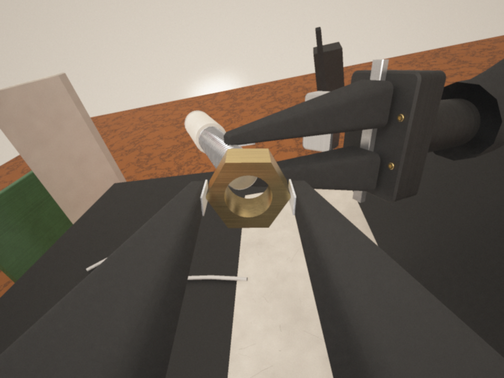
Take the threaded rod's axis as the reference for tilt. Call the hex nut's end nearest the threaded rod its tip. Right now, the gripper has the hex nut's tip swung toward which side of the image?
Right

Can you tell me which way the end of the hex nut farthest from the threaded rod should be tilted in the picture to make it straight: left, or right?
Right

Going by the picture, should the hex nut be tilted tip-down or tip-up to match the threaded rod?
tip-down
